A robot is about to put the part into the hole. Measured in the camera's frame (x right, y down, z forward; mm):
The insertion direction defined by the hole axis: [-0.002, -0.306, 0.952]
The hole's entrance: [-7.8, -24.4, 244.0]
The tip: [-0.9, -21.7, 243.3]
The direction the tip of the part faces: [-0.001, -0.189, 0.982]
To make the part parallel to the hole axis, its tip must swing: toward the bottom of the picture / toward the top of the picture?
up
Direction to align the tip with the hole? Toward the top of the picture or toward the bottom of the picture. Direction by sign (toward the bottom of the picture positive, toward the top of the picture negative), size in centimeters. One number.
-0.23
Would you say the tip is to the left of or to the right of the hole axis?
right
